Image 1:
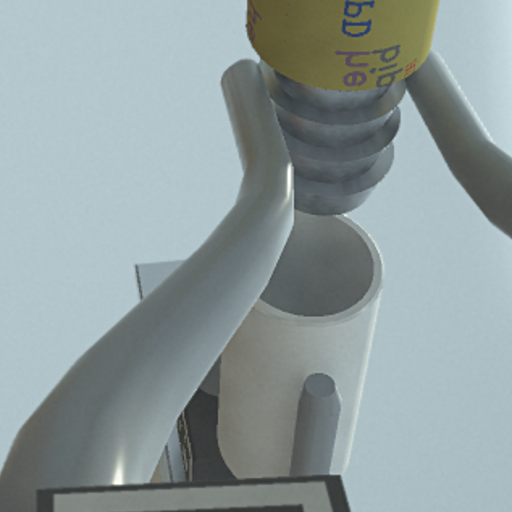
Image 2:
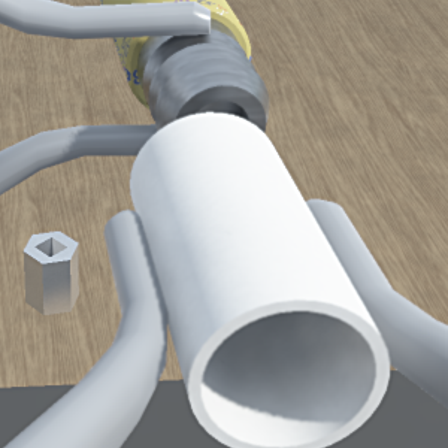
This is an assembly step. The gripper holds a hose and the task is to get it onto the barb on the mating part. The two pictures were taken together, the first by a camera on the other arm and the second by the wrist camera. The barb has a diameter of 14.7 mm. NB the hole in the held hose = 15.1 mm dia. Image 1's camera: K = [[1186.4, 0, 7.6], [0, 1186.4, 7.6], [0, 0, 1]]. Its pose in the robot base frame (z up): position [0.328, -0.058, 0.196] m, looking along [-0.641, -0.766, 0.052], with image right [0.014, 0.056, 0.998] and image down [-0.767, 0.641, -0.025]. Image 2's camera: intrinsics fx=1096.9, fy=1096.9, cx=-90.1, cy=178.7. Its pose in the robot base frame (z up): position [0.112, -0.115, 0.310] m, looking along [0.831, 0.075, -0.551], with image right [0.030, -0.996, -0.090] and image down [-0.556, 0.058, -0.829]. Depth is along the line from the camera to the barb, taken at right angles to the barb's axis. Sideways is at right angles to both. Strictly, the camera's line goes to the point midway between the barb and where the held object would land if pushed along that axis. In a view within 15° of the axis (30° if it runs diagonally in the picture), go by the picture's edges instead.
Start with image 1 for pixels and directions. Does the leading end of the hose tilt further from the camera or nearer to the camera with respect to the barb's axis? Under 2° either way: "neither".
neither

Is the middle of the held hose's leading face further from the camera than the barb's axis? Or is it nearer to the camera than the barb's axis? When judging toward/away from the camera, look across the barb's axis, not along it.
Nearer

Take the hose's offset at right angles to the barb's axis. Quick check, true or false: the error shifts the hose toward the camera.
True
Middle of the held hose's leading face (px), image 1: (304, 260)
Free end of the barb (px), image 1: (319, 175)
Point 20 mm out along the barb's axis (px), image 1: (305, 286)
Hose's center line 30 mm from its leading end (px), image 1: (287, 405)
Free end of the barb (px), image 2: (219, 127)
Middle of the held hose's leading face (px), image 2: (203, 178)
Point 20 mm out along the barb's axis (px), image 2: (258, 206)
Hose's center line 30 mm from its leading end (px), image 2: (265, 327)
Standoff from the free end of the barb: 9.7 mm
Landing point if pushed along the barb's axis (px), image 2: (188, 142)
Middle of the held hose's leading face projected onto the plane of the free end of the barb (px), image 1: (311, 203)

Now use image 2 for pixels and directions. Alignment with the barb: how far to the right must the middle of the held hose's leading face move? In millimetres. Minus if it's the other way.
4.2
